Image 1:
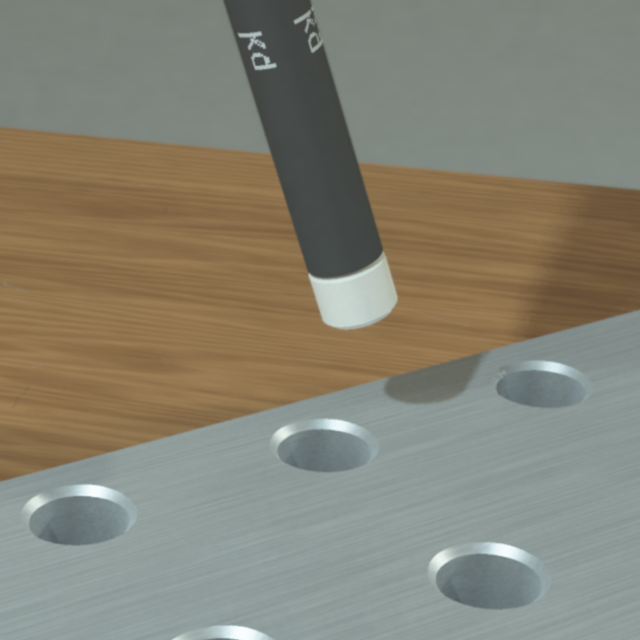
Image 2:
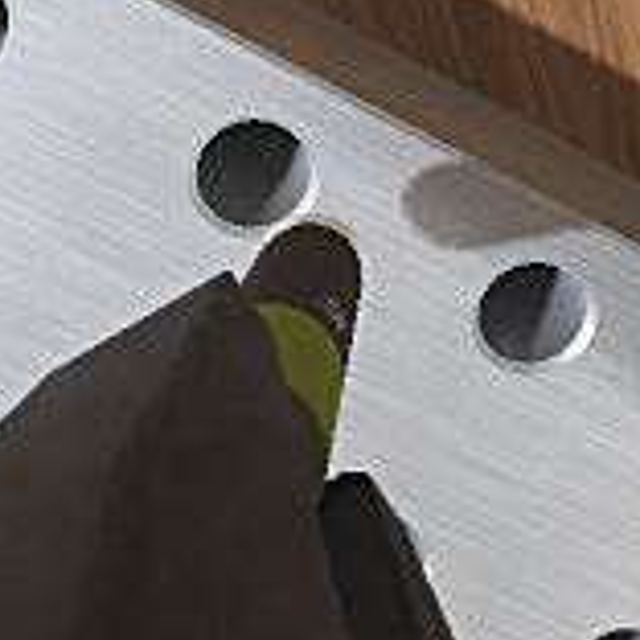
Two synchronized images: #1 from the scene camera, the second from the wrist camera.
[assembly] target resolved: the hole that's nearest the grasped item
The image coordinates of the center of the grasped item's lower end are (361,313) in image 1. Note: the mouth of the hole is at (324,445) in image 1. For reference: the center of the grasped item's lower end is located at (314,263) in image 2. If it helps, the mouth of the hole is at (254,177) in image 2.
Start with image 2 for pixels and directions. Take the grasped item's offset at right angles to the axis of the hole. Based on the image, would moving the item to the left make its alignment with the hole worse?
No

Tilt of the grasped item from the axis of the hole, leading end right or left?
Right

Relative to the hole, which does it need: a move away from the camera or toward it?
toward

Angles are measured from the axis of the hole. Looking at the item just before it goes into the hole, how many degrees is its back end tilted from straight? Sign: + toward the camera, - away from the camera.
+16°

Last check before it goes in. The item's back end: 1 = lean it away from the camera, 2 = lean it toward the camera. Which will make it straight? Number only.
1

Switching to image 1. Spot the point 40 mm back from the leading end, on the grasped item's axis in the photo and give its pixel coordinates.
(287,68)

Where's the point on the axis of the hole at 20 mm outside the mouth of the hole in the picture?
(328,327)

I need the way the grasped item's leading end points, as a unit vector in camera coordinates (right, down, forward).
[0.29, 0.87, 0.40]

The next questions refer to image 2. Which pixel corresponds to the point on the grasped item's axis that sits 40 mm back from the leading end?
(284,338)

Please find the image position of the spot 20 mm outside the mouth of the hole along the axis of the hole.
(261,242)

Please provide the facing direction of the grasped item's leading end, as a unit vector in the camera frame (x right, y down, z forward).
[0.05, -0.03, 1.00]

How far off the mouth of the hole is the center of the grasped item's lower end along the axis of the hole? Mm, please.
20 mm

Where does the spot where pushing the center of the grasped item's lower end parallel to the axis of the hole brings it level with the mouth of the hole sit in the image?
(301,194)

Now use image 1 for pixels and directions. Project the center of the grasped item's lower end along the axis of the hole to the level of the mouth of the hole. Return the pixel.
(356,433)

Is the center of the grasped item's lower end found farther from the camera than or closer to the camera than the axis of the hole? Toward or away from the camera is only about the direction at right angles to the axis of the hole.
Farther
